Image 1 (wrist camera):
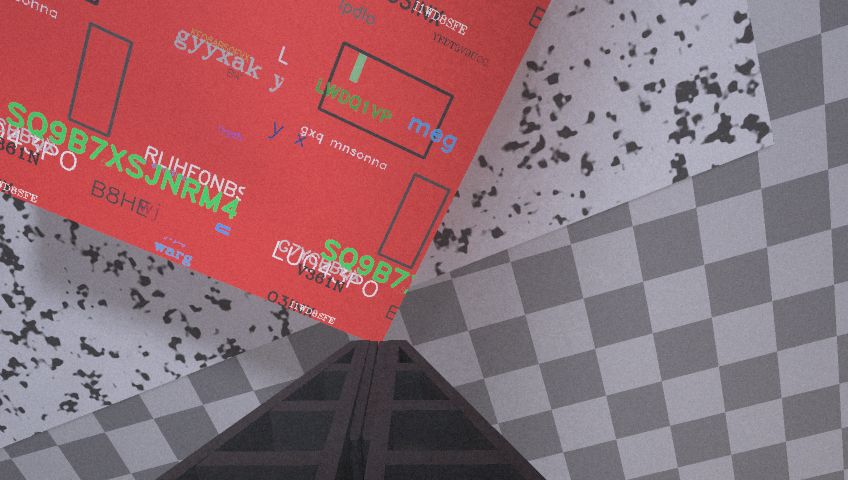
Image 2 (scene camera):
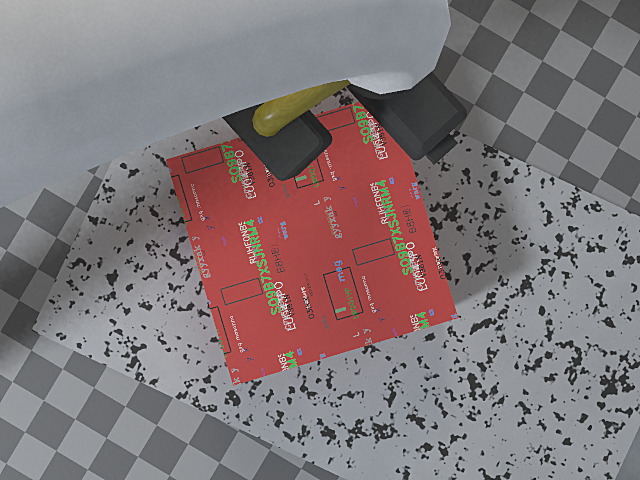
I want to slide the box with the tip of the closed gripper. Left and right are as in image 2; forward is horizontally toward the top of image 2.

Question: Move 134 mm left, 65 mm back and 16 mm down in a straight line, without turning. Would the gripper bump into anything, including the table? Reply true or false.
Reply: false
